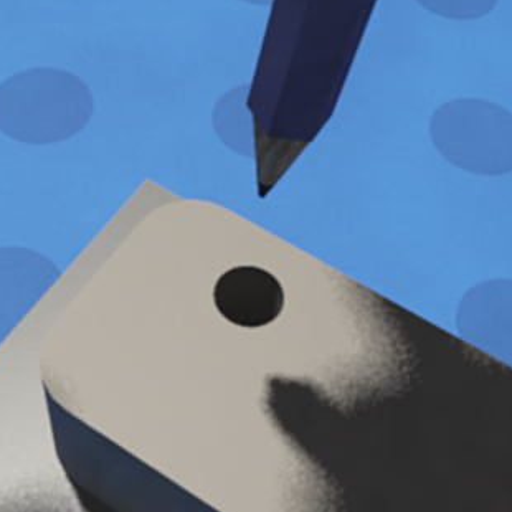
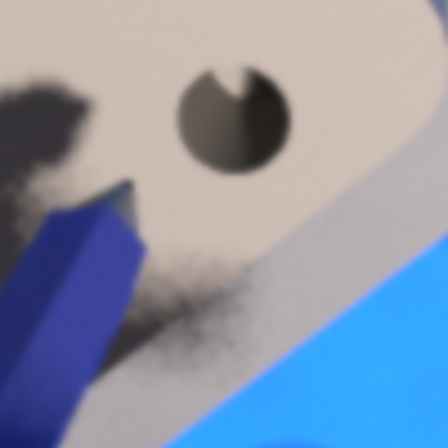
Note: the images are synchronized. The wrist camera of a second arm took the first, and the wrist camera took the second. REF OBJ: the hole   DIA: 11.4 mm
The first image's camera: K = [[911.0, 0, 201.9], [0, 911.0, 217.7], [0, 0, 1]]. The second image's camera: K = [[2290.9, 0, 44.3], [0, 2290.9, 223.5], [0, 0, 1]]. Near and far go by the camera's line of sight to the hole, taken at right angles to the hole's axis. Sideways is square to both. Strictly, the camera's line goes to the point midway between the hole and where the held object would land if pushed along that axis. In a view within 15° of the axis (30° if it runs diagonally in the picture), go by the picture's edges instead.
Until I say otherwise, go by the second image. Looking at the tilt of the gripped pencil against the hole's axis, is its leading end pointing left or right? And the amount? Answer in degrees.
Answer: right, 1 deg
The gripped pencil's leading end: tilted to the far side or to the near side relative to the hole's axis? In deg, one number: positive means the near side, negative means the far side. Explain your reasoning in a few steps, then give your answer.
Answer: If it were straight, the gripped pencil would be seen about 19° from end-on
It's seen about 23° from end-on
Its rear end leans 23 - 19 = 4° to the far side, so its leading end points to the near side
=> 4
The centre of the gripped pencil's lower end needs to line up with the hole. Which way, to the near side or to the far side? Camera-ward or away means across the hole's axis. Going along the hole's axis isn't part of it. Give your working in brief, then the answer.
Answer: The second image: leading end at x=128, y=183, hole at x=233, y=120
The first image: leading end at x=261, y=195, hole at x=248, y=295
Let g be the gap along the axis, d the offset away from the second image's camera, and s the offset to the right in the second image
s ≈ -6.6 mm
In the second image it looks 8.1 mm out along the axis: 0.28 g + 0.96 d + 0.05 s = 8.1
In the first image it looks 12.5 mm out along the axis: 0.51 g + 0.1 d + 0.85 s = 12.5
Solving: g = 35.8 mm, d = -1.7 mm
=> far side
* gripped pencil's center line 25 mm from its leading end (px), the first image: x=307, y=54
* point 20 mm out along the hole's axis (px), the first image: x=263, y=224
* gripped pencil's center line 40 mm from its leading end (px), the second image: x=20, y=383
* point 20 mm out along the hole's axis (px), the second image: x=212, y=178
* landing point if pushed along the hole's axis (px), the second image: x=178, y=79
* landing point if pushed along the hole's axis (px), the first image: x=235, y=331
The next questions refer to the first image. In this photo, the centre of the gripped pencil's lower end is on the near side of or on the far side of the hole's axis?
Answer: near side
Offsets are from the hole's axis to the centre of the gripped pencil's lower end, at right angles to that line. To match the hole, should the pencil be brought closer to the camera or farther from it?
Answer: Farther
